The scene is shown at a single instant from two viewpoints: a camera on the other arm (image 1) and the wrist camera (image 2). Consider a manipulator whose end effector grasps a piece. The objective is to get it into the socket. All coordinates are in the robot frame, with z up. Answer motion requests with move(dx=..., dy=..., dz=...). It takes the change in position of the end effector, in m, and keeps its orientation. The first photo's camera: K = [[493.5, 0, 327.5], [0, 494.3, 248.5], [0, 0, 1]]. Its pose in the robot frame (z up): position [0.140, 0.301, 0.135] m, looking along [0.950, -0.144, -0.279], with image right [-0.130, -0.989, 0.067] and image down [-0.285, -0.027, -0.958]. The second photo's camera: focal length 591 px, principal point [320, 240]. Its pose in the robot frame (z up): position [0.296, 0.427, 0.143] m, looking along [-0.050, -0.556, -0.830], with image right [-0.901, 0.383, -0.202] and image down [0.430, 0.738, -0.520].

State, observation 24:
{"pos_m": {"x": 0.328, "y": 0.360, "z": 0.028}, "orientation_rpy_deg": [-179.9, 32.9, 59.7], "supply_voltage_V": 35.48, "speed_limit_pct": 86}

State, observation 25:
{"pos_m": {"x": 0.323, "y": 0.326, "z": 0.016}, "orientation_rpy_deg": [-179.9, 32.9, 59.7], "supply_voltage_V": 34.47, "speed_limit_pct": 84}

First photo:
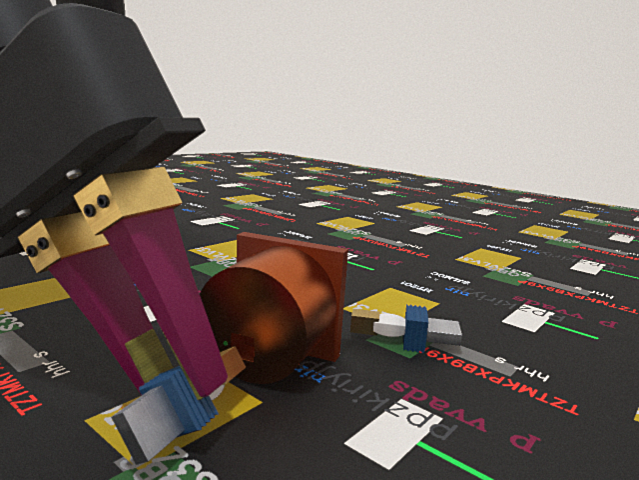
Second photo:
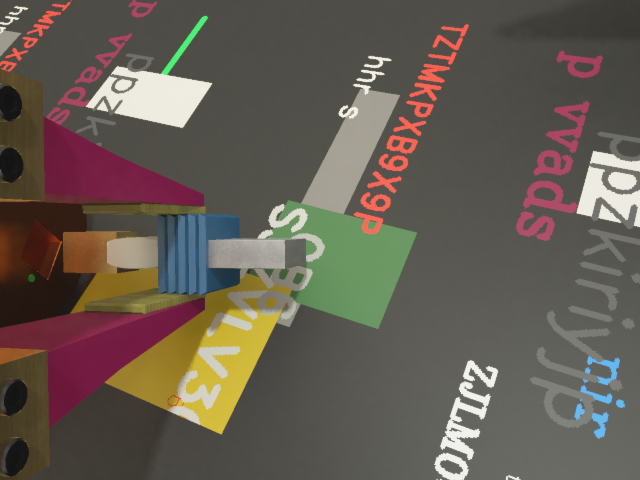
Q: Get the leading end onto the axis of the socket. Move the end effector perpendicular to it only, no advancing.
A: move(dx=0.000, dy=0.000, dz=0.002)
